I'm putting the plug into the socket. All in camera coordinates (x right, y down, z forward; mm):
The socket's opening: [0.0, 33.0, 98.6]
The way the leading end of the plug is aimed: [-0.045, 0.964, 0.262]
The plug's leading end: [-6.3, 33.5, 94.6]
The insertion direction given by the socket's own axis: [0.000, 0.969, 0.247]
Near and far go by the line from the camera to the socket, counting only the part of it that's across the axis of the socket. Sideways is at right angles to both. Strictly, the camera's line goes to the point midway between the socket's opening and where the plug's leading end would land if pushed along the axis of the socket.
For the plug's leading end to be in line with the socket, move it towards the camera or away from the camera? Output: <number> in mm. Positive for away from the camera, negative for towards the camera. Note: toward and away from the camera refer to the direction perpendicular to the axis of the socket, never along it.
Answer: +3.8
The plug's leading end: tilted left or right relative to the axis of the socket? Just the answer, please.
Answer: left
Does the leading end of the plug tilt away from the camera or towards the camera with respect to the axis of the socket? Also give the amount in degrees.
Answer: away, 1°
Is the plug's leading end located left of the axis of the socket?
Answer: yes
